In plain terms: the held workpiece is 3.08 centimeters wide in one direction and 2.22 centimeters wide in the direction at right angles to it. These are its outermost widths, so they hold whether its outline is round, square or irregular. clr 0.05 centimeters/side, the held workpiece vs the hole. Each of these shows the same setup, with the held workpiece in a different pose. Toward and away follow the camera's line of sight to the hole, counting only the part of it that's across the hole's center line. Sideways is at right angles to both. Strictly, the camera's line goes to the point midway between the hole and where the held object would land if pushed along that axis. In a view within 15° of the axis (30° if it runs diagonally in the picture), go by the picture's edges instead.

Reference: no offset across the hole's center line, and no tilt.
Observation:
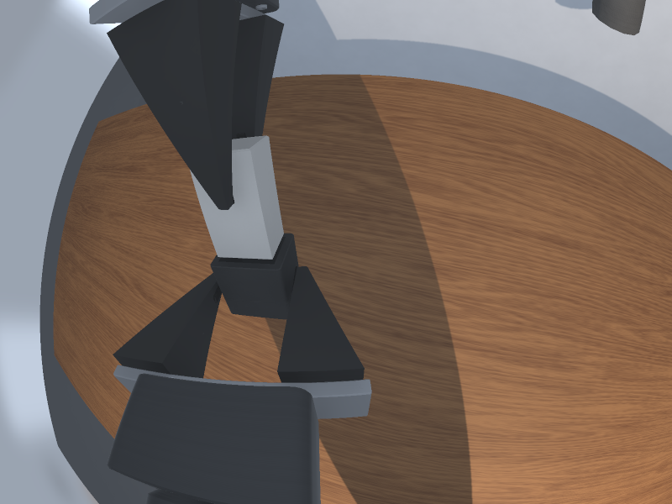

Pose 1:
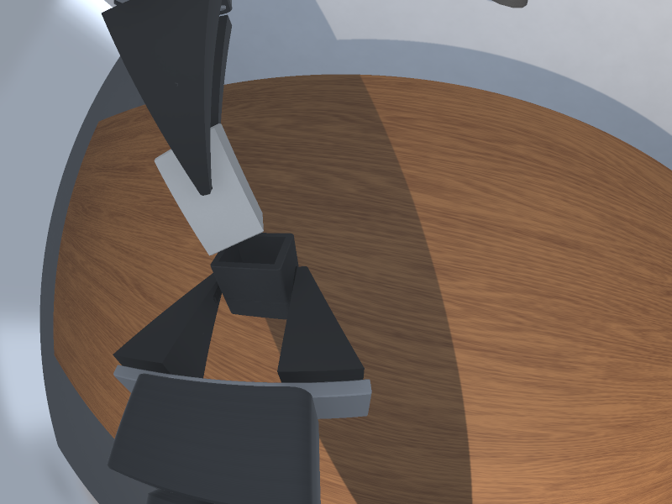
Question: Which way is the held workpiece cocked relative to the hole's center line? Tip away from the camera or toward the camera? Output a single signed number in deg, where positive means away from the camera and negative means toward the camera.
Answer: -7

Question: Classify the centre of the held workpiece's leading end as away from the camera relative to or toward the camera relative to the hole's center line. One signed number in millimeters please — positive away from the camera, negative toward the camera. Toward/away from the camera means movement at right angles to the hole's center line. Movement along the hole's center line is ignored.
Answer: 3.5

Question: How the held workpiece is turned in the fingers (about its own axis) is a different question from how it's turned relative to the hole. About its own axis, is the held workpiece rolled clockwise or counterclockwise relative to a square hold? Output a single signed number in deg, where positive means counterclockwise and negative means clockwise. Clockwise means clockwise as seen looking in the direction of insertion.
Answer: 1

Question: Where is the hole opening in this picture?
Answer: (252, 248)

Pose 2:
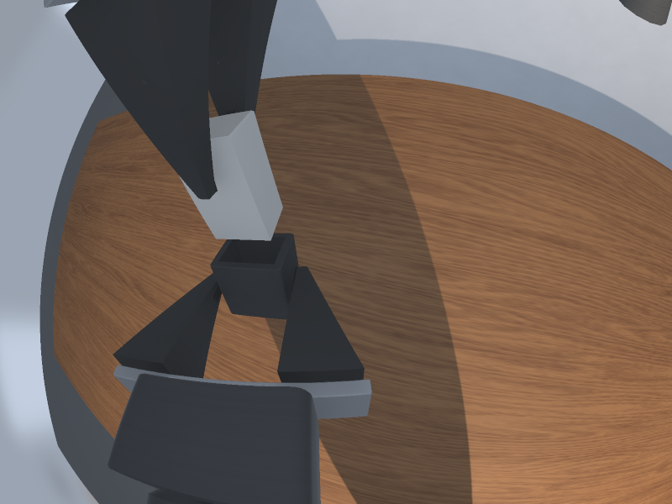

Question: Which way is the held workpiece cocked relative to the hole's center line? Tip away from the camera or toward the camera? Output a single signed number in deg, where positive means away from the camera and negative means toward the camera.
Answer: 12

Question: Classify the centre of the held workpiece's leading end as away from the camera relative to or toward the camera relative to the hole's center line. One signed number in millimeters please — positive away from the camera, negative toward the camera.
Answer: 0.7

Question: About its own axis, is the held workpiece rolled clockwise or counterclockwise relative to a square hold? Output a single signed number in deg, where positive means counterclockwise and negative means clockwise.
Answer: 0

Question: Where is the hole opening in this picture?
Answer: (252, 248)

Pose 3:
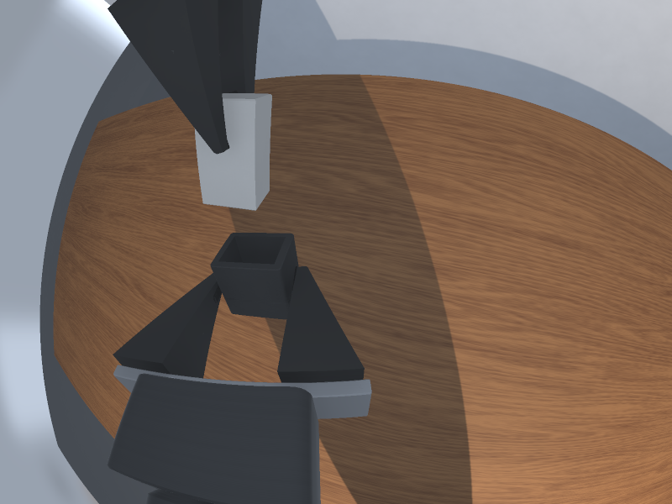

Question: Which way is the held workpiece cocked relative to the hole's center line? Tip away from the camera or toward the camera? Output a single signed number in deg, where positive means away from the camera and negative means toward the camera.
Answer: 5

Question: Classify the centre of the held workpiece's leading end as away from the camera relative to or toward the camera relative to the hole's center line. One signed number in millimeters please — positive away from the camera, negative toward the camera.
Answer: 17.9

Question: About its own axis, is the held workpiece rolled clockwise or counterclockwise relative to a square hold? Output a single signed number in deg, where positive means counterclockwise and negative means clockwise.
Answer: 0

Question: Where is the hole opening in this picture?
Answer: (252, 248)

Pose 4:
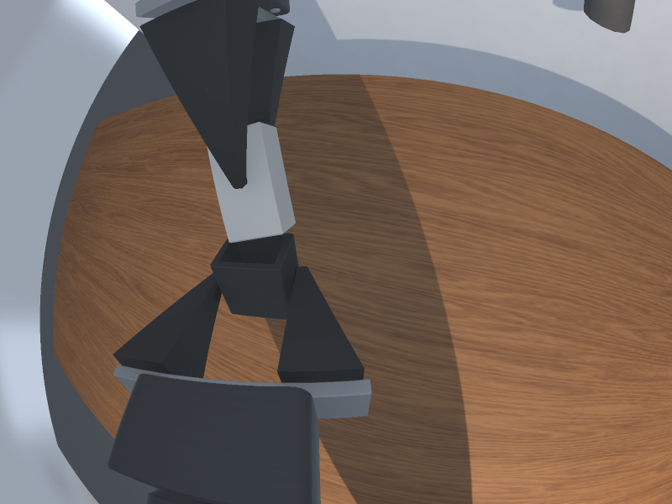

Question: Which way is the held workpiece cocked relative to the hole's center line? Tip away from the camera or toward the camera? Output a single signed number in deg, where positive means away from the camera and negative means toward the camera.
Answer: -22

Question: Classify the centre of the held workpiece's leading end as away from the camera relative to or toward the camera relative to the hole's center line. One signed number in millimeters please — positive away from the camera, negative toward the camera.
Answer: 2.4

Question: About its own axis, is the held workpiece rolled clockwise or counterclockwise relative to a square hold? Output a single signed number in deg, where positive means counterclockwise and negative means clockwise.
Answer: 2

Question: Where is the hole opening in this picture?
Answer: (252, 248)

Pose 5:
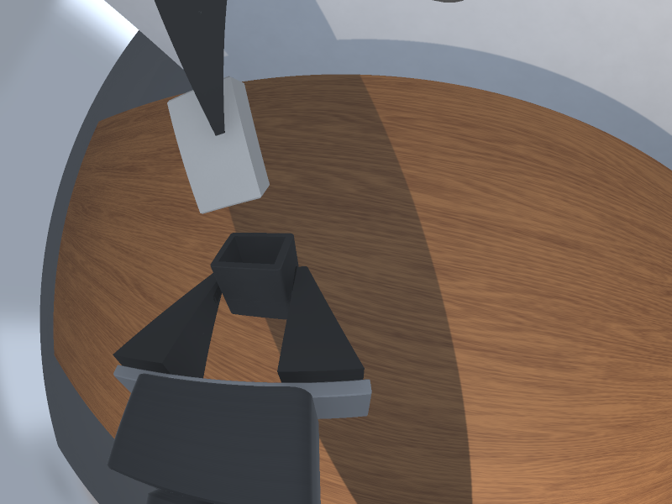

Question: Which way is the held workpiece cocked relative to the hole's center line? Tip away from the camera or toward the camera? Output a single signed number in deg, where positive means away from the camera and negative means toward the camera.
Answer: -12

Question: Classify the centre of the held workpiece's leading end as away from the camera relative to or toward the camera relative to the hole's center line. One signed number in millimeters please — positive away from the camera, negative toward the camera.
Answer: 1.5

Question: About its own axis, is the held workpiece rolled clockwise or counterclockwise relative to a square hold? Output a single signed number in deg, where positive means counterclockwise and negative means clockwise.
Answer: -20

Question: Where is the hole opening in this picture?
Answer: (252, 248)

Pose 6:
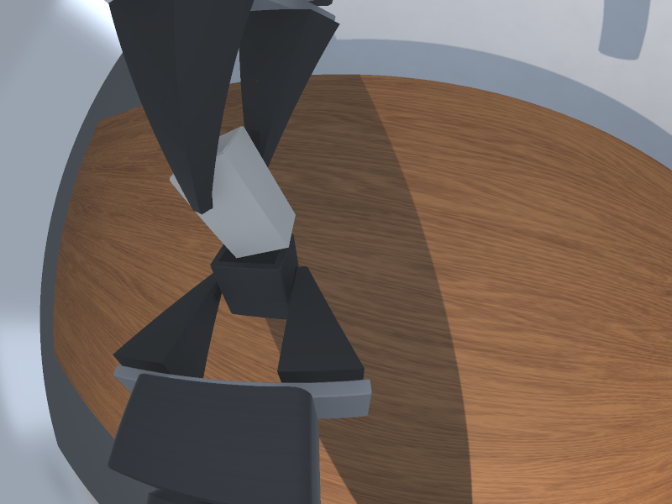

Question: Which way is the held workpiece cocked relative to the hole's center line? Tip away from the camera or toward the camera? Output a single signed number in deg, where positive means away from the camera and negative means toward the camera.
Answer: 5

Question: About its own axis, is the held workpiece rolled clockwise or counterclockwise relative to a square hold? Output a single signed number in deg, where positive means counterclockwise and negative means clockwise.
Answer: 15

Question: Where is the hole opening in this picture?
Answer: (252, 248)

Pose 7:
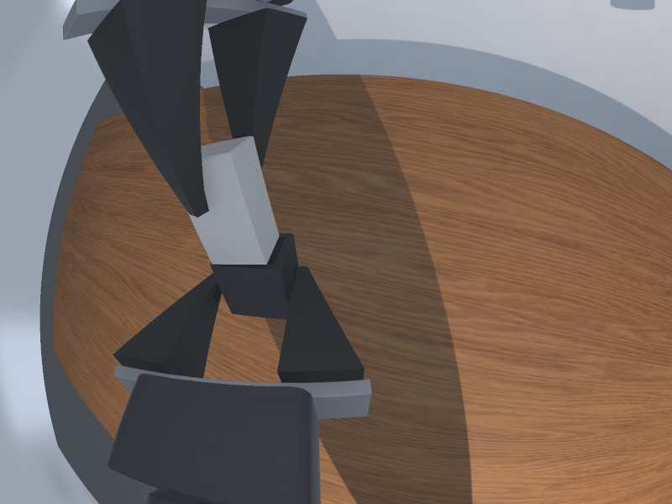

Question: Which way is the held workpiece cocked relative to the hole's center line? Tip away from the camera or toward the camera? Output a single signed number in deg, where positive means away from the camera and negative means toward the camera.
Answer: 0

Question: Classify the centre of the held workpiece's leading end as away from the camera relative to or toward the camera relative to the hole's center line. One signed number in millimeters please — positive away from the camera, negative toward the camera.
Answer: -4.7

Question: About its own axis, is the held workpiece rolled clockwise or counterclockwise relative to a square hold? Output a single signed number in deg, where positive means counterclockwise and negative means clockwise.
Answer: 20

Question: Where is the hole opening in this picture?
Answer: (252, 248)
